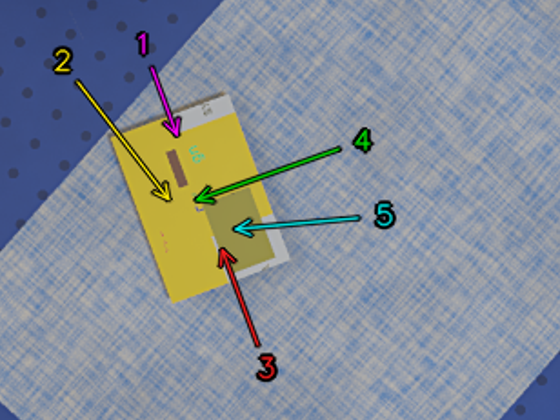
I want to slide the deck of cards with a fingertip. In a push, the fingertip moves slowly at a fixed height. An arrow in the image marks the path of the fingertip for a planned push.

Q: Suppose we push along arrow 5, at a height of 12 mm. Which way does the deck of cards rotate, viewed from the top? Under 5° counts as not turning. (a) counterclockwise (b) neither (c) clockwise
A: c
